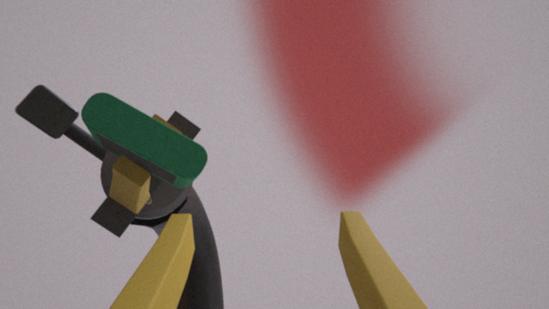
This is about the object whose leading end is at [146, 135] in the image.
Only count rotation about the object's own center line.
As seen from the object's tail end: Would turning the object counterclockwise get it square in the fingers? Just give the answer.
Yes
